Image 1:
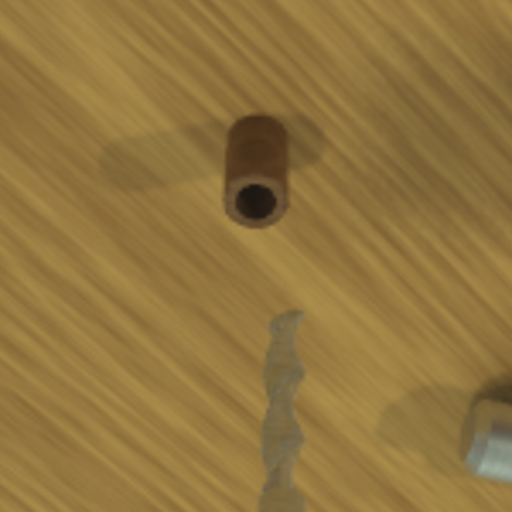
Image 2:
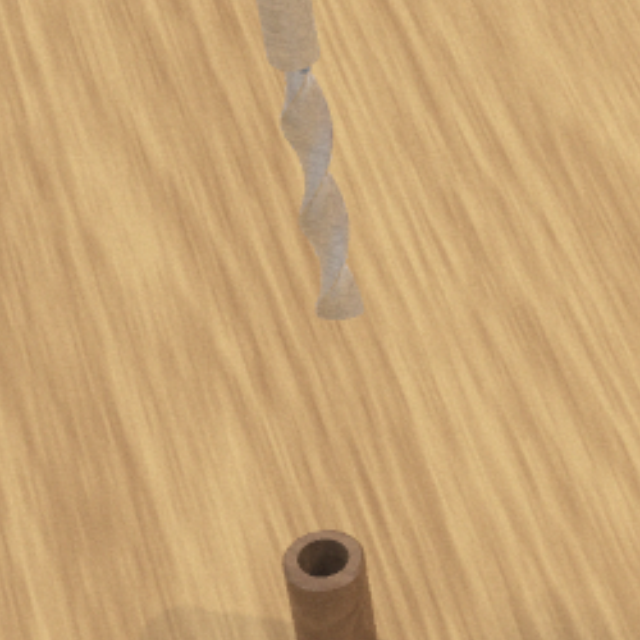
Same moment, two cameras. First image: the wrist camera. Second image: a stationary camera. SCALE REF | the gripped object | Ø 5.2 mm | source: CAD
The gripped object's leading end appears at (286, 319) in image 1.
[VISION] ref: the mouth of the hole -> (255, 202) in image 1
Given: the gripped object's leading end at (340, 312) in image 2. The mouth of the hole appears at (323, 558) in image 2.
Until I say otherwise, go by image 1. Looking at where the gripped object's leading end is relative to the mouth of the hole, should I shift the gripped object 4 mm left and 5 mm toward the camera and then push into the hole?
No. That move goes the wrong way. Shift the gripped object 4 mm left and 5 mm away from the camera. Then guide it straight in.
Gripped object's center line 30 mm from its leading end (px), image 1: (282, 474)
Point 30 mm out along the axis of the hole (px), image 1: (252, 316)
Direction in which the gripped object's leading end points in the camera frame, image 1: [0.01, -0.69, 0.72]
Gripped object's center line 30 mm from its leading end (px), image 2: (300, 95)
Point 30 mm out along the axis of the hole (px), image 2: (291, 376)
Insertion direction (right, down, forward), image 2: [-0.04, 0.67, 0.75]
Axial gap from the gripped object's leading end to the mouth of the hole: 37 mm
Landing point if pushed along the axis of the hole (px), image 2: (375, 542)
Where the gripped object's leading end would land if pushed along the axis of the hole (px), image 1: (286, 175)
